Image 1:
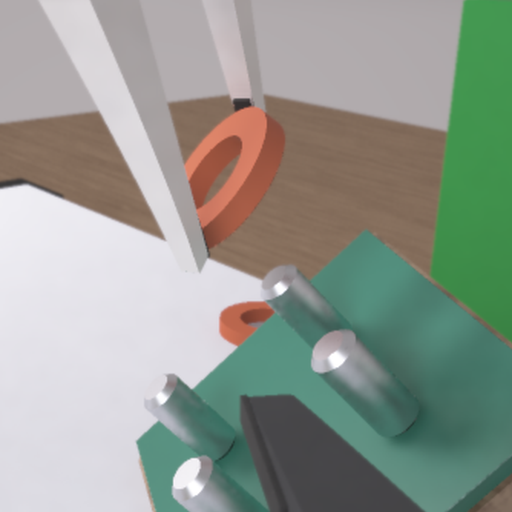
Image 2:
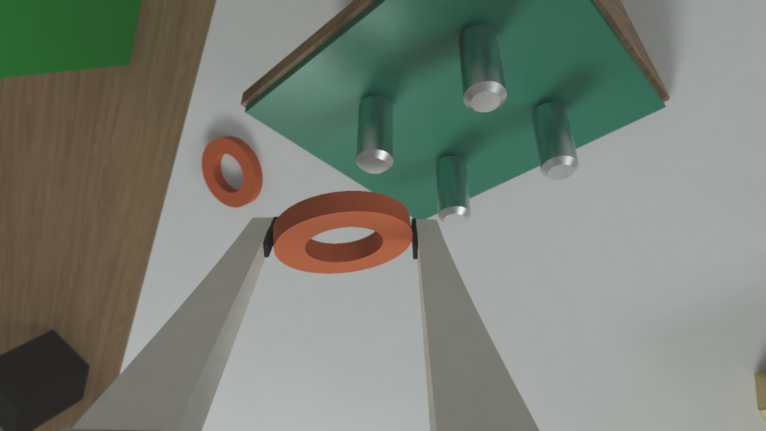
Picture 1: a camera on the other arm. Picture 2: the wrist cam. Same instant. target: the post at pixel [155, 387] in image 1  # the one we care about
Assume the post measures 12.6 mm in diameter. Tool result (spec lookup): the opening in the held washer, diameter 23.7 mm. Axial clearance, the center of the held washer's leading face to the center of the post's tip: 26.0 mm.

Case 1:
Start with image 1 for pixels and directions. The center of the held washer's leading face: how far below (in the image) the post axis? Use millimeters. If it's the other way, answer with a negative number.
-53.4
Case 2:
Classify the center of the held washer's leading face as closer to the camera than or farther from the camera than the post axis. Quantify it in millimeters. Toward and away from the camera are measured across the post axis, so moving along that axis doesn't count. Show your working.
Image 1: leading end at (230, 186), post at (155, 387)
Image 2: leading end at (342, 226), post at (454, 219)
Let g be the gap along the axis, d the offset away from image 1's camera, and s the offset downward in image 1
s ≈ -53.4 mm
In image 1 it looks 20.2 mm out along the axis: 0.9 g + 0.43 d + 0.05 s = 20.2
In image 2 it looks -34.3 mm across the axis (right is positive): -0.75 d + 0.67 s = -34.3
Solving: g = 26.4 mm, d = -2.0 mm
Answer: closer, 2.0 mm
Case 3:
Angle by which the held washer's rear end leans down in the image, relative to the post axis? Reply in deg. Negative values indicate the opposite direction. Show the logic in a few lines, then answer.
Leading end at (230, 186)
10 mm back along its center line: (202, 166)
If it were straight, that would be at (206, 161)
The difference has a component of 6.4 px down in the image
At about 3.8 px/mm, that's 6.4 / 3.8 = 1.7 mm
Its rear end leans asin(1.7 / 10) = 10° that way, so its leading end points up in the image
Answer: 10
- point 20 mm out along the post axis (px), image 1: (106, 342)
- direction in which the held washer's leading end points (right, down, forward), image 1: [0.78, 0.52, 0.35]
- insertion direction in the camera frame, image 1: [0.68, 0.65, 0.33]
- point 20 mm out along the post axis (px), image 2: (457, 265)
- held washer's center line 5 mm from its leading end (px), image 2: (343, 240)
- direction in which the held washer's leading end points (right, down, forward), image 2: [-0.13, -0.87, 0.47]
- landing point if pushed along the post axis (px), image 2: (346, 160)
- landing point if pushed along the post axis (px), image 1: (291, 250)
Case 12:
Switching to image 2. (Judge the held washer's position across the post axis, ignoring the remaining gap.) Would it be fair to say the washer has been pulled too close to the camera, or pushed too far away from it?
pulled
